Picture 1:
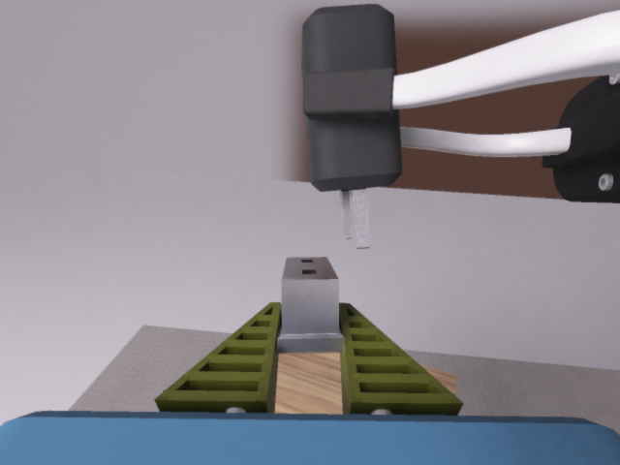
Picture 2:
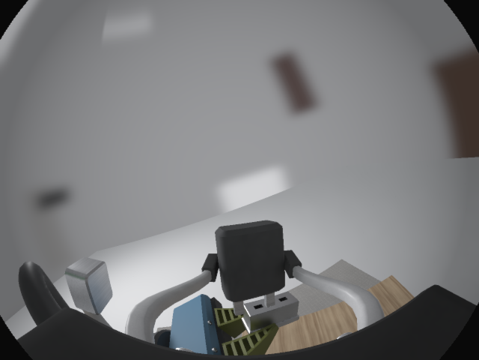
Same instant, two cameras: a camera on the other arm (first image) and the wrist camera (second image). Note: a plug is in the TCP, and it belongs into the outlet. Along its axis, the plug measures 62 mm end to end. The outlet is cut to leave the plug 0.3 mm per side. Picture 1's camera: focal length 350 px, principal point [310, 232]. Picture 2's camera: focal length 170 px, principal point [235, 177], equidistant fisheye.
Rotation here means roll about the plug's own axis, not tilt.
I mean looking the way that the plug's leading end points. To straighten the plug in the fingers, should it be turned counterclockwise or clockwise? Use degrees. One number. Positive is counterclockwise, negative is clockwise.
-17
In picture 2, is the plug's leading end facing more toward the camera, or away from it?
away
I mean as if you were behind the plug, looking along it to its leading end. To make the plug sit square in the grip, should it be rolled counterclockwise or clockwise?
clockwise
